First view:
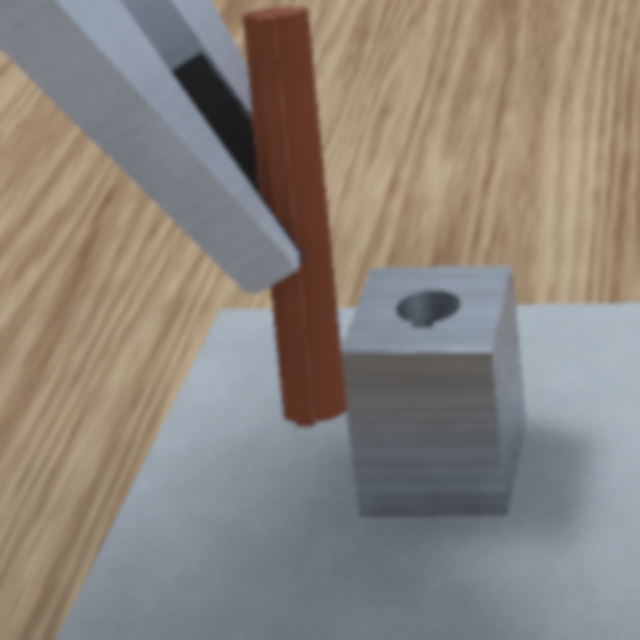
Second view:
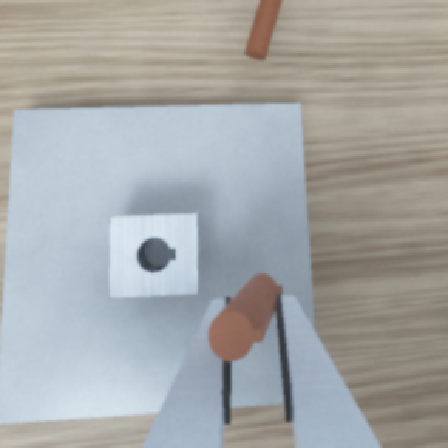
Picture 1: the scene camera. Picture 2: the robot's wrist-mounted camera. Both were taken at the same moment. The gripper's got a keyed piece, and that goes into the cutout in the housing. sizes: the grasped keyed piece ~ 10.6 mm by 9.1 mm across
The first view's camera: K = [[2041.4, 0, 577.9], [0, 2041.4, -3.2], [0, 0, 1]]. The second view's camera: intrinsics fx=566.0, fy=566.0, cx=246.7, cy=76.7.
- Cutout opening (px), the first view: (428, 306)
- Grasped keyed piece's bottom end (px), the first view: (315, 411)
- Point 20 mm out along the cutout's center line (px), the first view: (416, 190)
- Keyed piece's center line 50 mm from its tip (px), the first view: (280, 63)
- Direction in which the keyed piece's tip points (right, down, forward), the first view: [0.08, 0.99, 0.15]
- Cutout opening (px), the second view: (153, 254)
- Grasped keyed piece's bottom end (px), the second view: (262, 289)
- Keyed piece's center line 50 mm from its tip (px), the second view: (236, 327)
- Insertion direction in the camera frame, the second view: [-0.08, 0.24, 0.97]
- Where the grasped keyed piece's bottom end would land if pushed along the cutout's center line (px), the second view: (261, 289)
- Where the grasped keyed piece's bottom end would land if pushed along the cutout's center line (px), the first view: (316, 419)

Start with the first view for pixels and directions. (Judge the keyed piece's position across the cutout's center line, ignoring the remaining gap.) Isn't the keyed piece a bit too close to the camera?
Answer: Yes

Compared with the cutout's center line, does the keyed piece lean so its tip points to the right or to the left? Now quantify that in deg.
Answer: Left, 1.3°

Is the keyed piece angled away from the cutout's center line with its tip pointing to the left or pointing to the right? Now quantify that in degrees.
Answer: Left, 1.3°

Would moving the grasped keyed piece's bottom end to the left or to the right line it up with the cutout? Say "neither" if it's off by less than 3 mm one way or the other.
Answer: Right

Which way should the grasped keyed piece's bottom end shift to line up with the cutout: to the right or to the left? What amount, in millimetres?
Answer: Right, 18.3 mm

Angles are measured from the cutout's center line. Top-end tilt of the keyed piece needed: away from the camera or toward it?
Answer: The top end needs tilting 12.2° toward the camera.

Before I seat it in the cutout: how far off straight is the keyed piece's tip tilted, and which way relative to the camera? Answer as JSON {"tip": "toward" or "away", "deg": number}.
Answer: {"tip": "toward", "deg": 12.2}

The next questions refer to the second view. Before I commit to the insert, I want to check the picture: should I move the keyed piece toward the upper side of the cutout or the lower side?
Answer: Move it toward the upper side in the picture.

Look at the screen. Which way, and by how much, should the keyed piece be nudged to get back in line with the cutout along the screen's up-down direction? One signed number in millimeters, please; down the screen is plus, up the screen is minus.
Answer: -9.8 mm
